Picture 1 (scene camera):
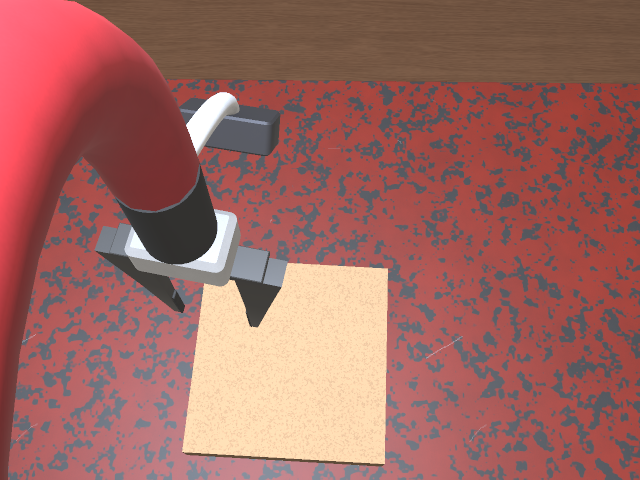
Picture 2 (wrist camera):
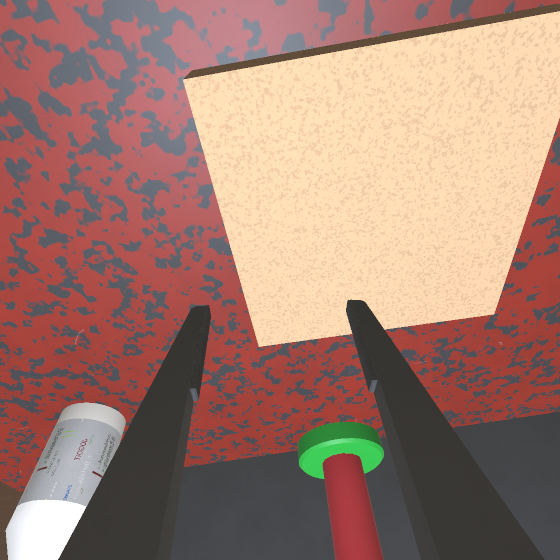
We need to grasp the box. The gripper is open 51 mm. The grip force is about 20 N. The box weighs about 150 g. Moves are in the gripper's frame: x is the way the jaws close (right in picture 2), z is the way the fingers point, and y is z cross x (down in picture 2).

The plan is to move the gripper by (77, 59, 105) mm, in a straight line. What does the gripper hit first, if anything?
The box
